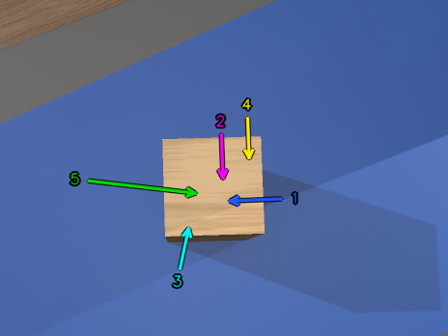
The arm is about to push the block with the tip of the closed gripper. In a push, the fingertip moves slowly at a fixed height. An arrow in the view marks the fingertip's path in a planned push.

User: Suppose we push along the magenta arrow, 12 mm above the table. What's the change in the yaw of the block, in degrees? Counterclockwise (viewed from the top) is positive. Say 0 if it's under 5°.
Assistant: -12
